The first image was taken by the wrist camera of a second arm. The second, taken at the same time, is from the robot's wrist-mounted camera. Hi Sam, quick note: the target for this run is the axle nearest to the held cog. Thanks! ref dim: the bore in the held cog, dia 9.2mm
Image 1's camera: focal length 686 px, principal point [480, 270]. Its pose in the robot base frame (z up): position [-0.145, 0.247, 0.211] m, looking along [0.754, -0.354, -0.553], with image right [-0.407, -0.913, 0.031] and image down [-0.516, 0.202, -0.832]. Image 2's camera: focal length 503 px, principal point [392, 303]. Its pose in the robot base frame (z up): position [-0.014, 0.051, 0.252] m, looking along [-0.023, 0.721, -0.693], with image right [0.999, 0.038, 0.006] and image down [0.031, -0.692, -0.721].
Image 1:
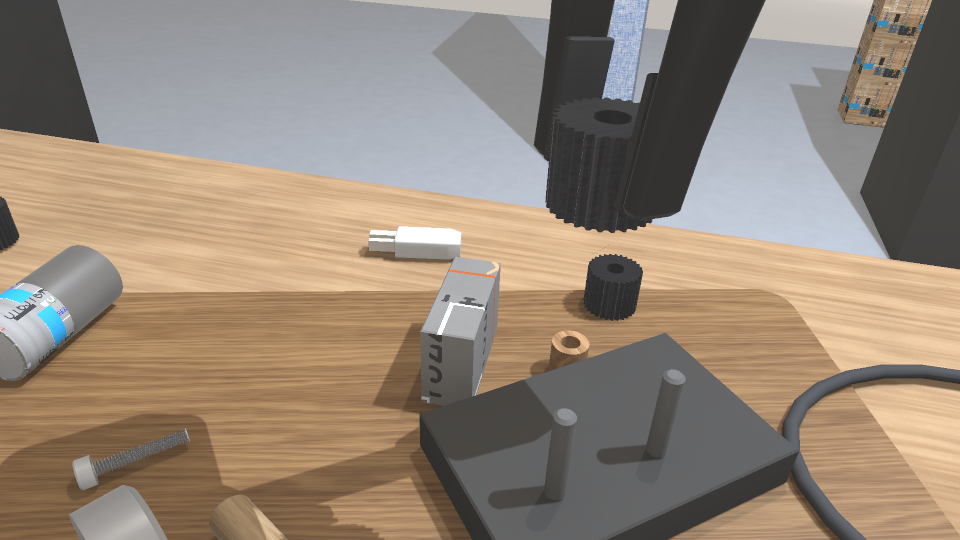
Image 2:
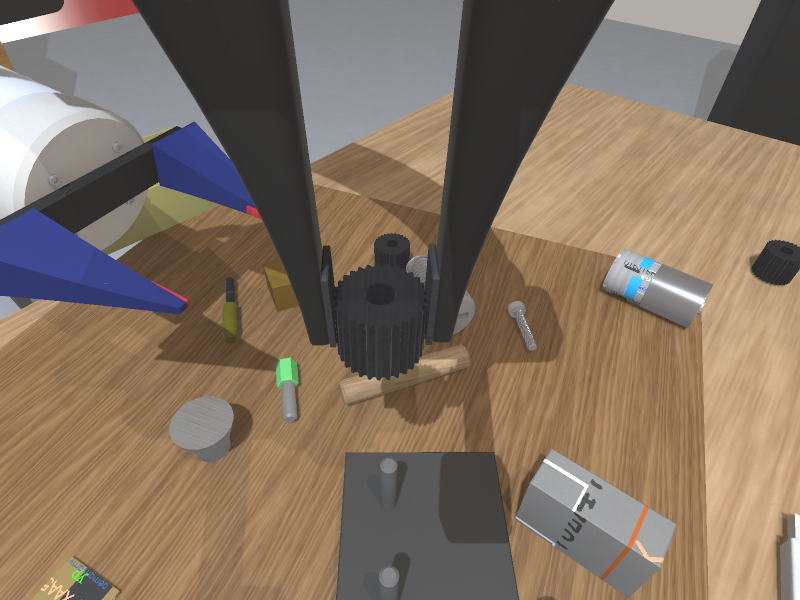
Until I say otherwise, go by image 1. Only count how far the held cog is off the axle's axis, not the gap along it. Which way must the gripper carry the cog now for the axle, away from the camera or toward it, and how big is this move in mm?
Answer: Away from the camera, 2 mm.
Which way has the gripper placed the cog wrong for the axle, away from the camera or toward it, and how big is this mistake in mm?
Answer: Toward the camera, 2 mm.
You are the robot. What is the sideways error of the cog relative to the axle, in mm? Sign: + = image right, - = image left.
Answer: +1 mm
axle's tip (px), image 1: [565, 414]
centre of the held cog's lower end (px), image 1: [600, 205]
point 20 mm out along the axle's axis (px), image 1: [572, 365]
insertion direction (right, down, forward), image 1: [-0.03, 0.83, 0.55]
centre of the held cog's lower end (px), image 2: [380, 346]
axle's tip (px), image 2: [388, 463]
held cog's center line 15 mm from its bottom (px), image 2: [380, 313]
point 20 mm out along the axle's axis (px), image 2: [388, 438]
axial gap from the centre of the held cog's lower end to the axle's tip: 0.074 m
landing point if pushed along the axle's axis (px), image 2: [382, 463]
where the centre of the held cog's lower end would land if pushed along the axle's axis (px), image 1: [569, 420]
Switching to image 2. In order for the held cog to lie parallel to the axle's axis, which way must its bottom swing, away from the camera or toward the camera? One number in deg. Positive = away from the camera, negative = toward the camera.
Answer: 0
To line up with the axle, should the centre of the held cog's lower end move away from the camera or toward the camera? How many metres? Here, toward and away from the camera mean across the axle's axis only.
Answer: 0.000 m
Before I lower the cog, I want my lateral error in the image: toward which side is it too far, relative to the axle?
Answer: The left.
